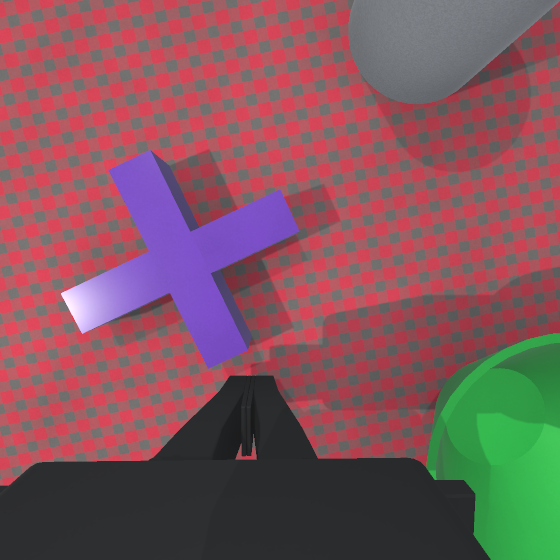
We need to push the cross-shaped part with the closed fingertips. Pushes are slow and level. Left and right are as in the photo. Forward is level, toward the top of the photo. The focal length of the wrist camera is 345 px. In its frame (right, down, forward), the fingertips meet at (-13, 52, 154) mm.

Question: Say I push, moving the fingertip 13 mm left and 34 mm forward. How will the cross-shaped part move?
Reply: It slides along with almost no turn.

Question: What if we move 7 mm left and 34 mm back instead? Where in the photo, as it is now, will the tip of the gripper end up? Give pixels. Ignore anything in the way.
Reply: (237, 467)
